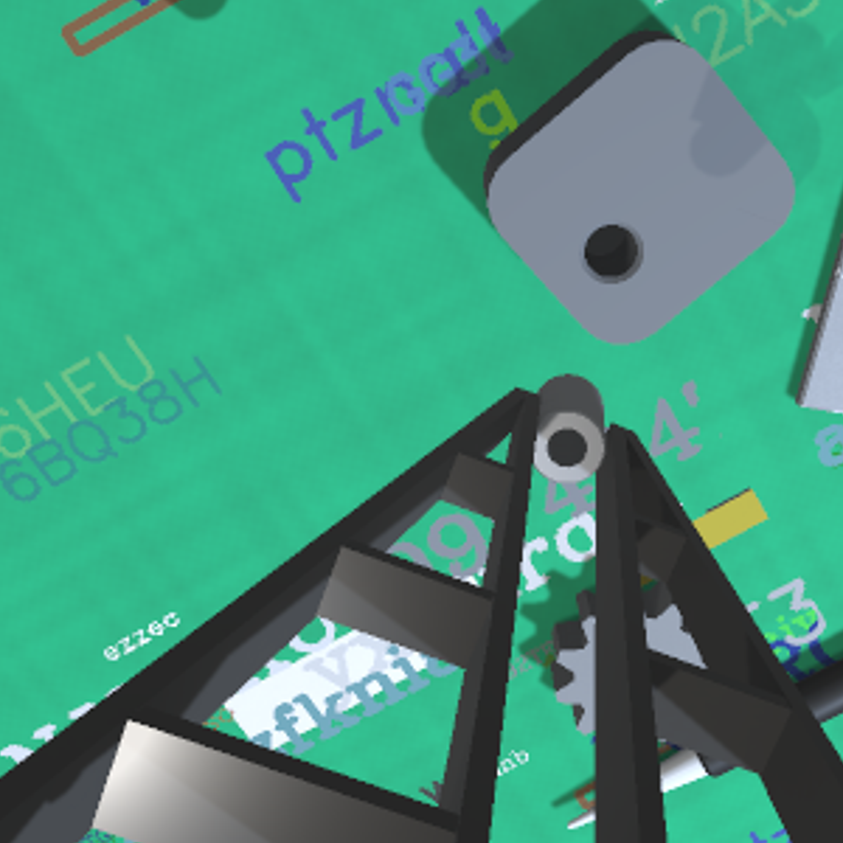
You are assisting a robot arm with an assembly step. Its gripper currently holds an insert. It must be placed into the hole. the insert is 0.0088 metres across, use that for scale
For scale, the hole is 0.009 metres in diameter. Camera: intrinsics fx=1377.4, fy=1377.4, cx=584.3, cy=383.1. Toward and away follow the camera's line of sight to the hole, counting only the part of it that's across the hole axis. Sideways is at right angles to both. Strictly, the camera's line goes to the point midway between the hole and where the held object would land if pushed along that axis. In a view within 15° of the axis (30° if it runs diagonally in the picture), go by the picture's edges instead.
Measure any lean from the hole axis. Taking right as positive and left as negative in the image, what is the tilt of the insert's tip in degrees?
4°
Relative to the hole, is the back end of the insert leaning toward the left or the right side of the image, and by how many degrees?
Toward the left side, 4 degrees
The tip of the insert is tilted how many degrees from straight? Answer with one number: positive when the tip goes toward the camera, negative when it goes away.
-7°
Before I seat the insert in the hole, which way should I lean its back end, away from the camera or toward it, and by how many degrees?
Away from the camera, by 7 degrees.
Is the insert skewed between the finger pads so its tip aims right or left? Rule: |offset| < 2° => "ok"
ok
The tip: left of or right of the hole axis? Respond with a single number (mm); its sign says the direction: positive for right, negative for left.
-14.0
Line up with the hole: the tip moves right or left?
Right
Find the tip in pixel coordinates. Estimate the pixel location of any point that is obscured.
[568, 408]
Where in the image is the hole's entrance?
[611, 252]
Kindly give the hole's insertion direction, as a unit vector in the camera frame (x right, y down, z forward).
[-0.11, -0.34, 0.93]
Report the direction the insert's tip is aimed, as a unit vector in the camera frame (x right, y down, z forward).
[0.00, -0.26, 0.97]
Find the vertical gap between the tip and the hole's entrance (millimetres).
61.4
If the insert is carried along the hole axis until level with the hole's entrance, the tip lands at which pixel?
[529, 276]
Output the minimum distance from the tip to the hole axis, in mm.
14.1
